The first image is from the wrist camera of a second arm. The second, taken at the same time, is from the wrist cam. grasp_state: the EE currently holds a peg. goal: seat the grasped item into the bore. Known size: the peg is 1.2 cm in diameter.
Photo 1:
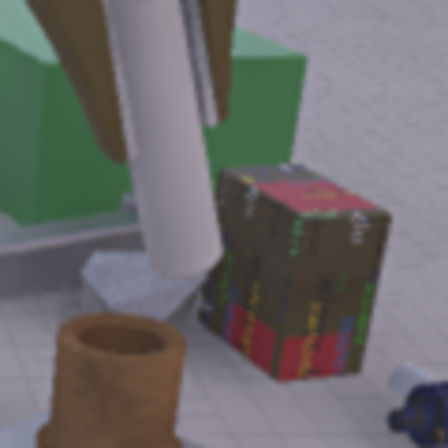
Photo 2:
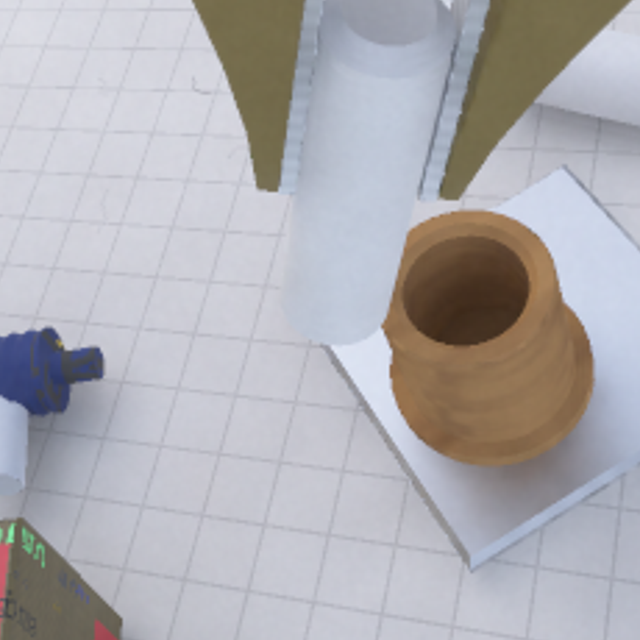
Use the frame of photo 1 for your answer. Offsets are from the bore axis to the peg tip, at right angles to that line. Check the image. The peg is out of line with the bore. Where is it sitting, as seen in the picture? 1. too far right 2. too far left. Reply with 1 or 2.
1
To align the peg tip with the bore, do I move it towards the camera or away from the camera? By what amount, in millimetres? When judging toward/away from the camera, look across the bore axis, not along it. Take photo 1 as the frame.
towards, 12 mm
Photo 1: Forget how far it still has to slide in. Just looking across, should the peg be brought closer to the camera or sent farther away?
closer
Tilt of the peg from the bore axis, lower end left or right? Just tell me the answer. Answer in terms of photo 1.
right
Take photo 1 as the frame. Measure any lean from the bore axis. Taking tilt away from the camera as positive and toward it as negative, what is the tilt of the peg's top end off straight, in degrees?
-10°
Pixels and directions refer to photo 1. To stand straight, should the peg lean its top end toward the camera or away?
away
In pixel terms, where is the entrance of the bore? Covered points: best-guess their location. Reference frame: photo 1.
[122, 334]
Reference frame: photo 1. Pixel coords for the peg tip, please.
[187, 267]
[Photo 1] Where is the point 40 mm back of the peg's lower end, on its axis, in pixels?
[142, 29]
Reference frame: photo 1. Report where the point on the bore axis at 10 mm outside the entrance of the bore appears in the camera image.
[129, 275]
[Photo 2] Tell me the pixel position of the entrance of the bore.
[463, 284]
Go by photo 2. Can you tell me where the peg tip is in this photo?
[332, 307]
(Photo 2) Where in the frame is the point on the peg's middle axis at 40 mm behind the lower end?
[378, 68]
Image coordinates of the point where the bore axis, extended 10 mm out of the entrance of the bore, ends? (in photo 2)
[448, 237]
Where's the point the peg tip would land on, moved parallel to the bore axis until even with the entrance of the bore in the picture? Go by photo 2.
[349, 343]
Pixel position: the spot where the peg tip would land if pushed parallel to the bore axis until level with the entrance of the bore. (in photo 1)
[180, 316]
